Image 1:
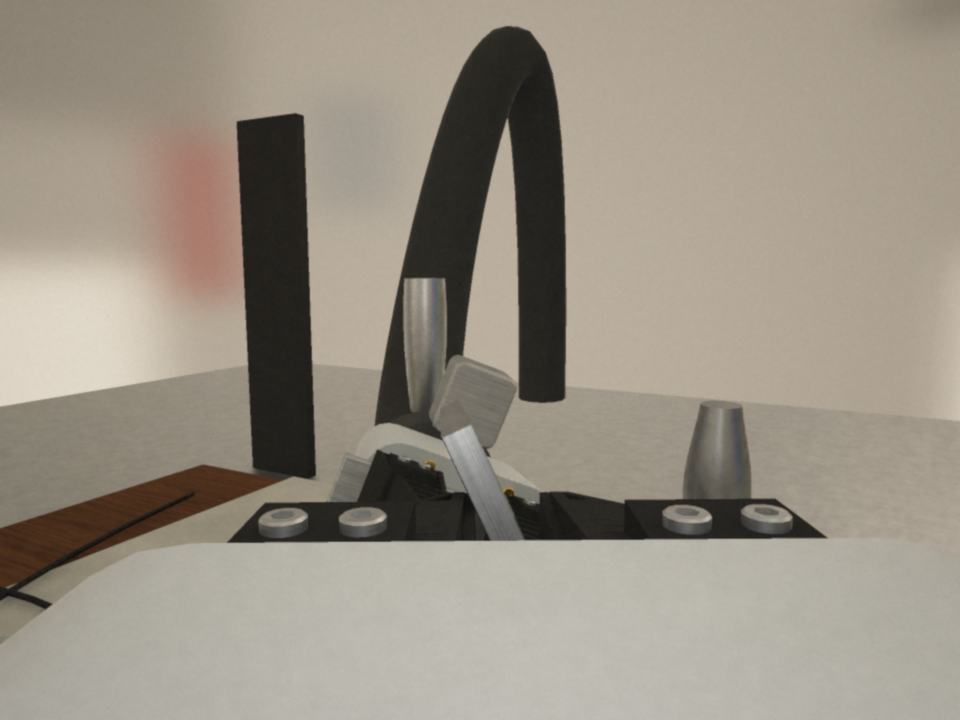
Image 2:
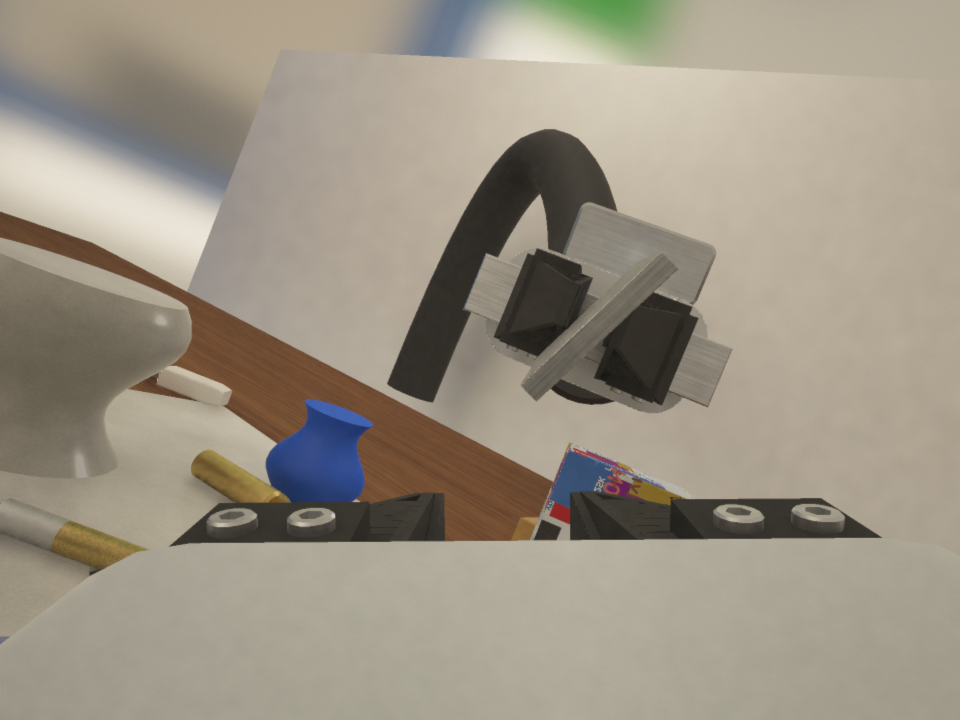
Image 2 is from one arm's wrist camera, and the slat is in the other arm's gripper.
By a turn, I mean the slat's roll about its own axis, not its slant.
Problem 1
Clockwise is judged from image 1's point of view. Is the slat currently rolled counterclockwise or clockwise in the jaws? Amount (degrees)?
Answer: counterclockwise, 24°

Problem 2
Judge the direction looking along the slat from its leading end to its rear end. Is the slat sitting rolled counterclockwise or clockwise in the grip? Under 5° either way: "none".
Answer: clockwise

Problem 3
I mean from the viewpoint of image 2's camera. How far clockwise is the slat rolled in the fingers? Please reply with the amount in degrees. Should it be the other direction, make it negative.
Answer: 24
